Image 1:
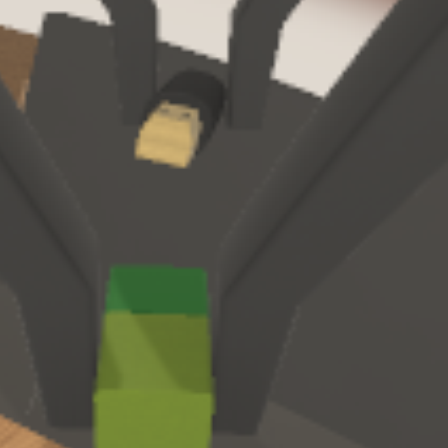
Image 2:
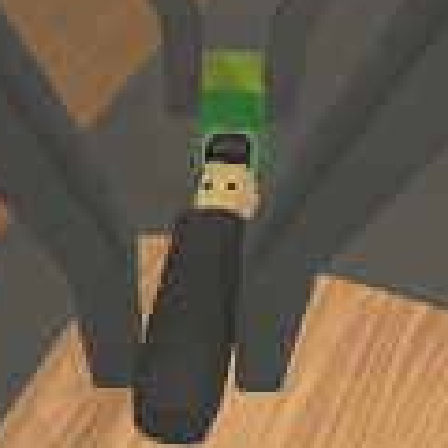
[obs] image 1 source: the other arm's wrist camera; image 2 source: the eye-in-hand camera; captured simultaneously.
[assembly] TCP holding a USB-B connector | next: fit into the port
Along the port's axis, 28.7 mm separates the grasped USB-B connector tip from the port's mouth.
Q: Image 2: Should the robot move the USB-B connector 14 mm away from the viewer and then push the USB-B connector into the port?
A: Not yet. Swing the USB-B connector's back end 8 deg to the right and 6 deg toward the viewer, pivoting on its tip. Roll it 10 deg clockwise, as seen from its back end. Then make that move, and slide it straight in.
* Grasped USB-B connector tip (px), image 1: (165, 140)
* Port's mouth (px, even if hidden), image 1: (157, 304)
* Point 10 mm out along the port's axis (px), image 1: (158, 272)
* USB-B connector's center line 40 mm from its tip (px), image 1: (195, 99)
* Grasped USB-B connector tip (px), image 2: (229, 179)
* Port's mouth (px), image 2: (229, 149)
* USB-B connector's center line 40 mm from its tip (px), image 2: (179, 386)
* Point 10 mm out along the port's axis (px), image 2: (228, 179)
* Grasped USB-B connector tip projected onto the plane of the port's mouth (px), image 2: (232, 88)
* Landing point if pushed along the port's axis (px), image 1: (162, 210)
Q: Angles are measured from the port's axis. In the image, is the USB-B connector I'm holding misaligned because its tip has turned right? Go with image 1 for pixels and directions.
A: No
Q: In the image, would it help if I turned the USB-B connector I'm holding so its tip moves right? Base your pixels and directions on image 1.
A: Yes
